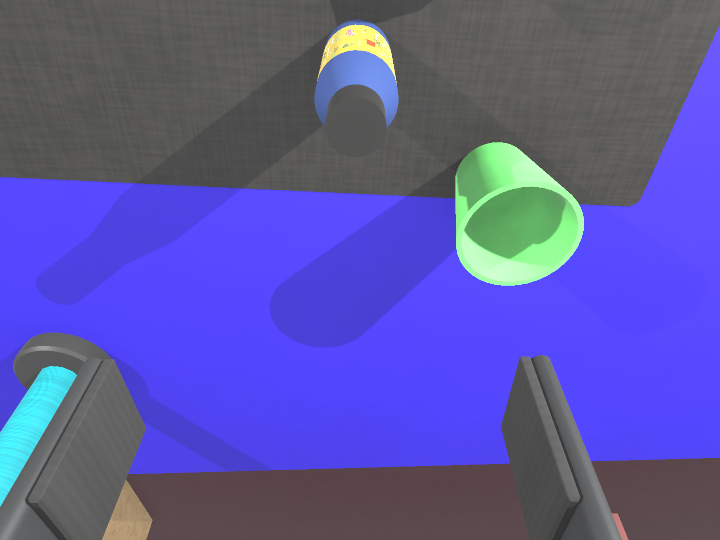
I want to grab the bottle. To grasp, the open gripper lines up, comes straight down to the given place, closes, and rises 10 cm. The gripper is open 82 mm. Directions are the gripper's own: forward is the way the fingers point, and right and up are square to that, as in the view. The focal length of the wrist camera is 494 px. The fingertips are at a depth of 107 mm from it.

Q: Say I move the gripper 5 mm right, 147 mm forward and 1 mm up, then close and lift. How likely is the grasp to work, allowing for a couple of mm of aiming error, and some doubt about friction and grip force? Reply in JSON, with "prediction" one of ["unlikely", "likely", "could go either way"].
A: {"prediction": "could go either way"}
